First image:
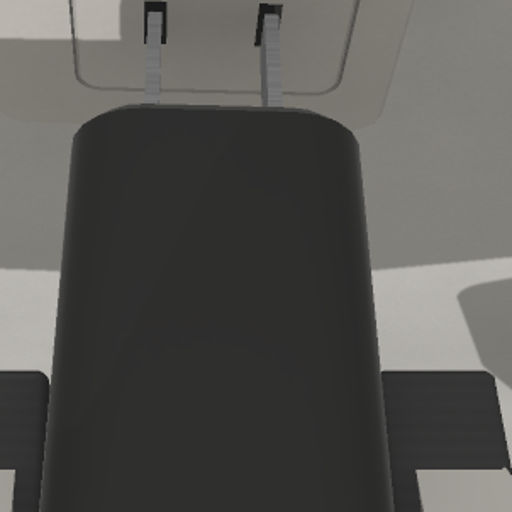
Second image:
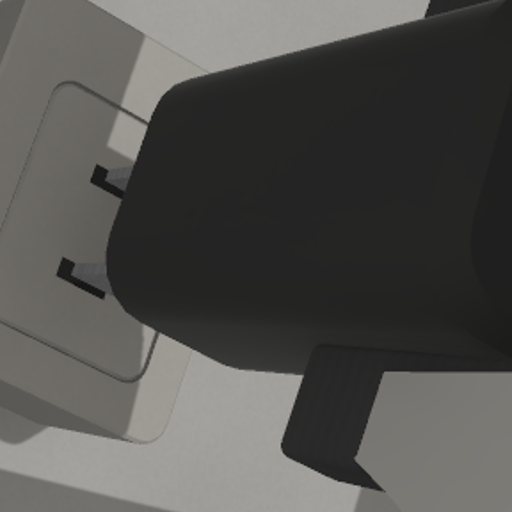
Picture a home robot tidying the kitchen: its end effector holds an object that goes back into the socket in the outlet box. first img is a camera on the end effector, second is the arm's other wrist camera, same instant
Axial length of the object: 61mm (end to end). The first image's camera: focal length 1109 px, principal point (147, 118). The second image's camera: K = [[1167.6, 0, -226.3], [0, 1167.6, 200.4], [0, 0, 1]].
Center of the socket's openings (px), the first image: (211, 24)
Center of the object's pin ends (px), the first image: (211, 29)
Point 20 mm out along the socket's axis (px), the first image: (212, 173)
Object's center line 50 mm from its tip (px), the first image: (212, 476)
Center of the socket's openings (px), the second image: (99, 231)
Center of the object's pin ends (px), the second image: (108, 232)
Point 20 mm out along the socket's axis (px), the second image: (208, 222)
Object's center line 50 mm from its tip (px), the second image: (468, 203)
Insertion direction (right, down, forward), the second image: [-0.33, 0.07, 0.94]
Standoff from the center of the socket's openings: 1.2 mm
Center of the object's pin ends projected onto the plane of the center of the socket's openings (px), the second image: (103, 233)
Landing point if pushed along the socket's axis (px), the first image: (211, 21)

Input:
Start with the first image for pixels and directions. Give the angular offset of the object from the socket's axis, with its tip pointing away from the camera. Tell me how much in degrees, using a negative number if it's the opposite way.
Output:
0

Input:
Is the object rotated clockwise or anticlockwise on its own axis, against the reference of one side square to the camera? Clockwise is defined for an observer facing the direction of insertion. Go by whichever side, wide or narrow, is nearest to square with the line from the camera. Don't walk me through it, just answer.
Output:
Clockwise

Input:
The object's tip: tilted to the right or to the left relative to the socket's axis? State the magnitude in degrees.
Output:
0°
